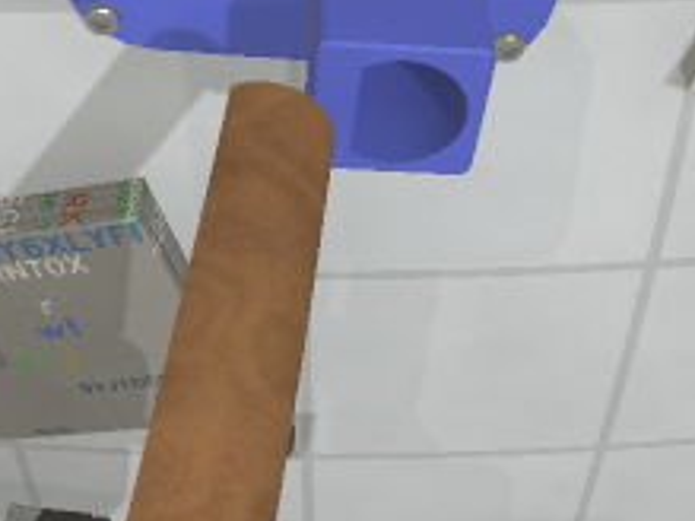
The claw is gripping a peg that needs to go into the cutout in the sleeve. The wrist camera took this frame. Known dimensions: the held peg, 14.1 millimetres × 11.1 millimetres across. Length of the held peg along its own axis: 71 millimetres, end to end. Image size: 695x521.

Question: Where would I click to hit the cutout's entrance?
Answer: (397, 113)

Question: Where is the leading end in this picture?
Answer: (267, 127)

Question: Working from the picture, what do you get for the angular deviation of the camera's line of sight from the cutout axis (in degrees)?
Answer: 44.3°

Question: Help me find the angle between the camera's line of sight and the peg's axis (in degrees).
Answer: 45.2°

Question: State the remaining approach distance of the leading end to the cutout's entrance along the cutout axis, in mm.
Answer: 3 mm

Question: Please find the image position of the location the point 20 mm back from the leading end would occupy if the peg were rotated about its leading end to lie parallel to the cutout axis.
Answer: (257, 279)

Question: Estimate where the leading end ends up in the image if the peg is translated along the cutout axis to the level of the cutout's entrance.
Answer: (268, 109)

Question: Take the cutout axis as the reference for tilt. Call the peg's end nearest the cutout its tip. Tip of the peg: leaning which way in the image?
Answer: Right
